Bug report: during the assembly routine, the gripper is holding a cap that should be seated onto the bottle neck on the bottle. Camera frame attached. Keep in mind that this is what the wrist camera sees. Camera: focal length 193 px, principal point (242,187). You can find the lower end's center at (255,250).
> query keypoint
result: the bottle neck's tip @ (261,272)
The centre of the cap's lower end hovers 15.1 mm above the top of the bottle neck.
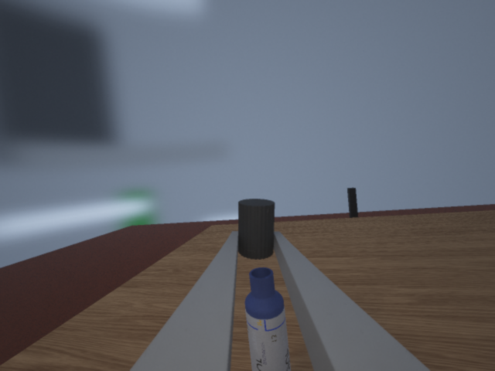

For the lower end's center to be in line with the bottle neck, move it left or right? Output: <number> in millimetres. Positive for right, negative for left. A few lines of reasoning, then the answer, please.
Lower end at (255,250), bottle neck at (261,272)
Gap along the axis ≈ 15.1 mm
Pushed straight on, it lands at (258,276)
Its miss has a component of 2.9 px left
Scale that way ≈ 1.68 px/mm
Offset = 2.9 / 1.68 = 1.7 mm
Final answer: 1.7

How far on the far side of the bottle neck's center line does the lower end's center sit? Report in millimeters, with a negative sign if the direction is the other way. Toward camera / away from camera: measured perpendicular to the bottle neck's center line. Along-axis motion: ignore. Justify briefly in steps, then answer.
Lower end at (255,250), bottle neck at (261,272)
Gap along the axis ≈ 15.1 mm
Pushed straight on, it lands at (258,276)
Its miss has a component of 3.4 px closer to the camera
Scale that way ≈ 0.83 px/mm
Offset = 3.4 / 0.83 = 4.1 mm
Final answer: -4.1
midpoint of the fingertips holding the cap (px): (255,238)
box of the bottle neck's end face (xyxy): [249, 267, 273, 278]
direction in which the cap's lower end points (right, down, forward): [-0.01, 0.99, 0.13]
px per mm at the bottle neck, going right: 1.7
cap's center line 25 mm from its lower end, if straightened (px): (251,208)
